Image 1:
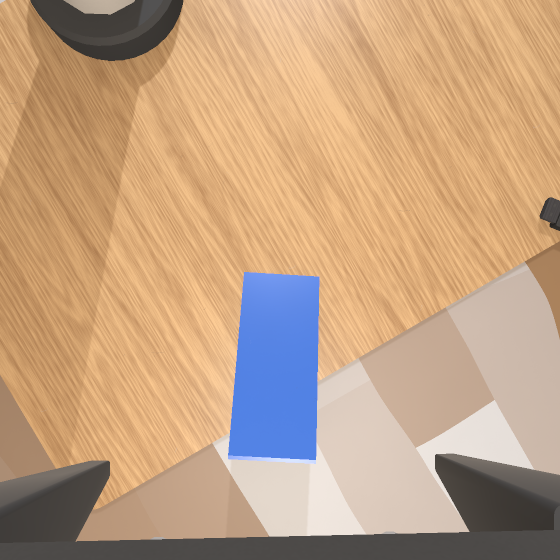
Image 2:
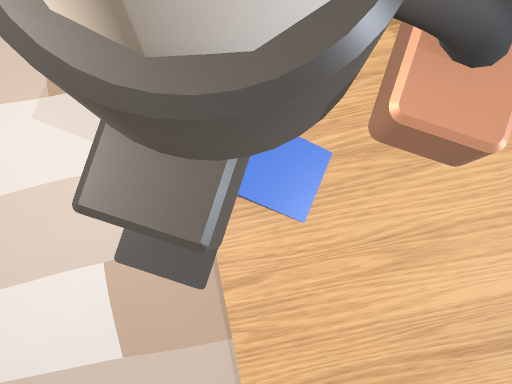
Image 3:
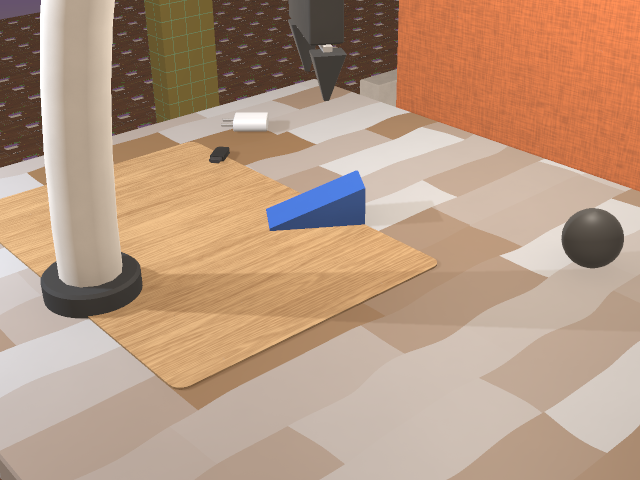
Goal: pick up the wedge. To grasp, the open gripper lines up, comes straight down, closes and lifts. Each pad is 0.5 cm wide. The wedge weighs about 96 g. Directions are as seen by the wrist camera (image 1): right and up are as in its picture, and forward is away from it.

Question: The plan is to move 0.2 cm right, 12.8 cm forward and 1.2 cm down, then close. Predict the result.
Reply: It's held firmly, and lifts cleanly.

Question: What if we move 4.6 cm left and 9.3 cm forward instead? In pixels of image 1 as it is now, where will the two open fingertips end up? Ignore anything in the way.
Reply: [93, 383] and [274, 380]

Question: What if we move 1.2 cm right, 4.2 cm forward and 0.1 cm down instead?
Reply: [186, 419] and [424, 415]
